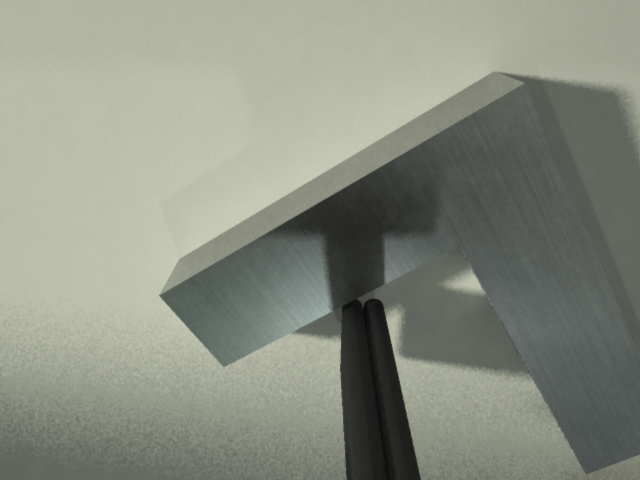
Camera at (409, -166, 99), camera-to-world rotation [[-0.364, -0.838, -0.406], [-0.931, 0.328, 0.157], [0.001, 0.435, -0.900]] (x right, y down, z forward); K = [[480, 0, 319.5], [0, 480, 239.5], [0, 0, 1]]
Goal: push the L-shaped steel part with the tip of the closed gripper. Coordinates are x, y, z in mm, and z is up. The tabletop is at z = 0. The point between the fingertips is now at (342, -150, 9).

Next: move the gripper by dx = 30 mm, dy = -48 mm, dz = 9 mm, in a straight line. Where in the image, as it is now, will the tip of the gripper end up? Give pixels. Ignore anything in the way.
(568, 152)

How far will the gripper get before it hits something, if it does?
About 7 mm
